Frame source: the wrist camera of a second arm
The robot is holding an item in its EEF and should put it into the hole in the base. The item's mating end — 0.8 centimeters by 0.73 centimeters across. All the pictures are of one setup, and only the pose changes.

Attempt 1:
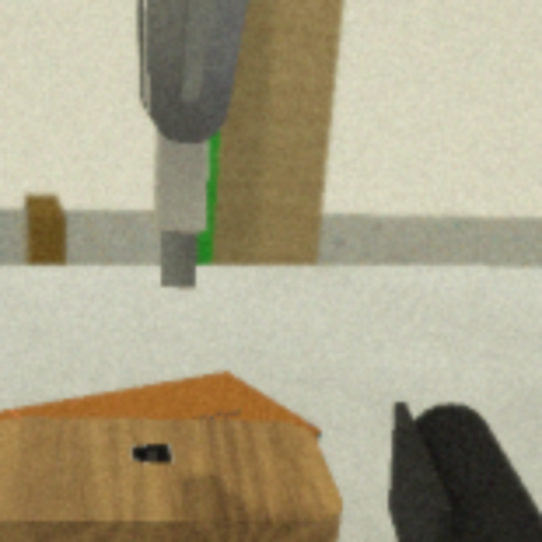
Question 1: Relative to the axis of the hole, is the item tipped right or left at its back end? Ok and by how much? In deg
Left, 1°

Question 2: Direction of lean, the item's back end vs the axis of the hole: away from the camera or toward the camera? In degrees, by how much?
Away, 3°

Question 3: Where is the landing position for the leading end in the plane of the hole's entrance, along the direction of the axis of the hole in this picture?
x=170, y=430

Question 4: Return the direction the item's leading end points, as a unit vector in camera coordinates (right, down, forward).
[-0.05, 0.94, 0.33]

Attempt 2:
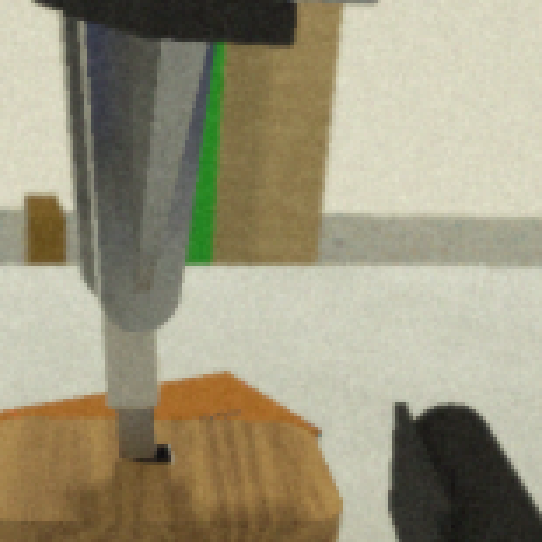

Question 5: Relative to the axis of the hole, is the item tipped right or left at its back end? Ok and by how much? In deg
Left, 5°

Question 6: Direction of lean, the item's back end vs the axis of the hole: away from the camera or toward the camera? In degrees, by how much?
Away, 3°

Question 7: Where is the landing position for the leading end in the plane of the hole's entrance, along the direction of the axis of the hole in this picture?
x=137, y=454

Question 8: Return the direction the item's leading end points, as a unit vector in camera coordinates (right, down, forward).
[0.02, 0.94, 0.34]

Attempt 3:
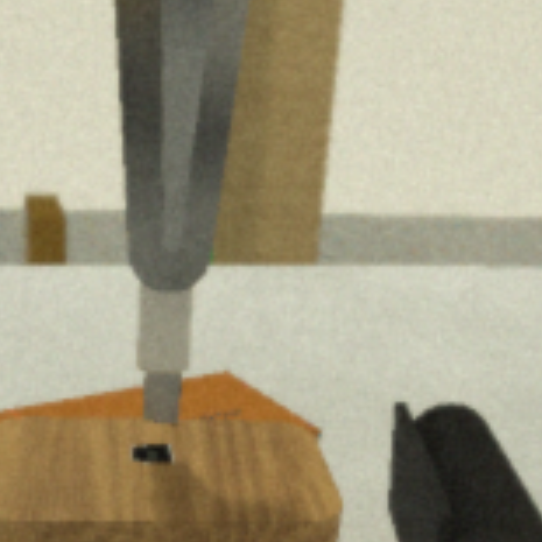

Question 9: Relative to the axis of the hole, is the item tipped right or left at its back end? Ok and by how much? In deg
0°

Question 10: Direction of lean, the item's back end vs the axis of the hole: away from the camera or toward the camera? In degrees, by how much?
0°

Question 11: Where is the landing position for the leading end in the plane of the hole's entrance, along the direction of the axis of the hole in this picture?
x=159, y=454

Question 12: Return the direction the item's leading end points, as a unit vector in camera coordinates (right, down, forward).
[-0.07, 0.92, 0.38]

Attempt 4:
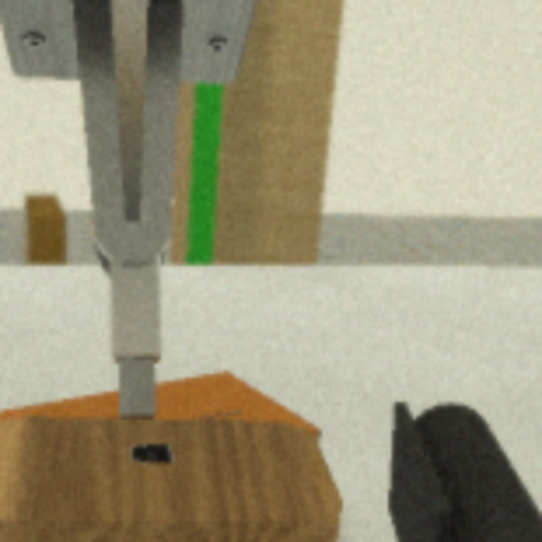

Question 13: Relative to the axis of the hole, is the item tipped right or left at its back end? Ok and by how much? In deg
Left, 3°

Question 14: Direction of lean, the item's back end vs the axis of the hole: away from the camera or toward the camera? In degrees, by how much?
Away, 30°

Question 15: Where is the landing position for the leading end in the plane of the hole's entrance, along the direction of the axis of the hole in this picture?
x=136, y=453

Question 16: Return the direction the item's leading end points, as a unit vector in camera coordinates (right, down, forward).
[0.03, 0.99, -0.12]

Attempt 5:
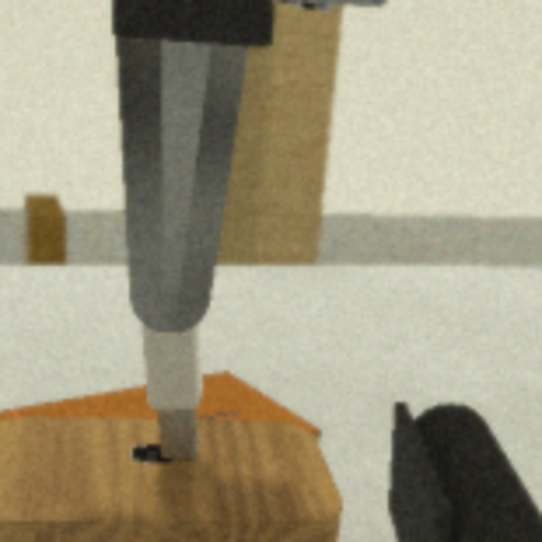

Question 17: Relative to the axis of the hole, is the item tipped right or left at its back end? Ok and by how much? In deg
Left, 6°

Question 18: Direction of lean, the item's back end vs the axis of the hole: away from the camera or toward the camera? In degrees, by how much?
Away, 2°

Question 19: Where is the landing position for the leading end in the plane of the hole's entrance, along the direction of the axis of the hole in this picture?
x=179, y=454

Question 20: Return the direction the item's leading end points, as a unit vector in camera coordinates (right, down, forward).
[0.04, 0.93, 0.36]

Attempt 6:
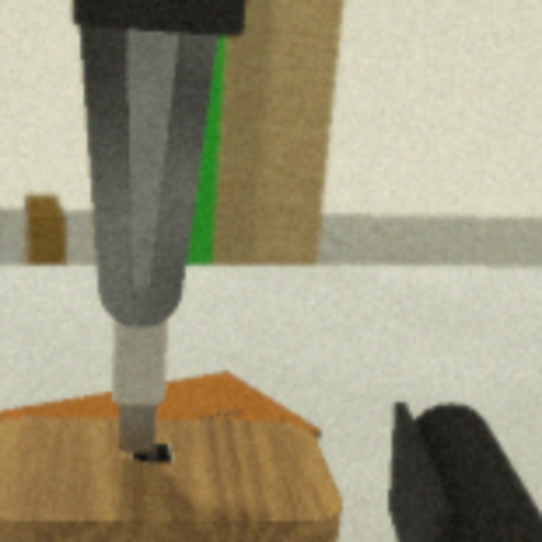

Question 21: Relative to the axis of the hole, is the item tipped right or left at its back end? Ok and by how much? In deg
0°

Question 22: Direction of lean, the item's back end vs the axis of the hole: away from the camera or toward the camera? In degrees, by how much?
Toward, 2°

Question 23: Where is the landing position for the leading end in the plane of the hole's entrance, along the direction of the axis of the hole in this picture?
x=135, y=460

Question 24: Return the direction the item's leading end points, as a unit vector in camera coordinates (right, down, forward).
[-0.07, 0.91, 0.42]
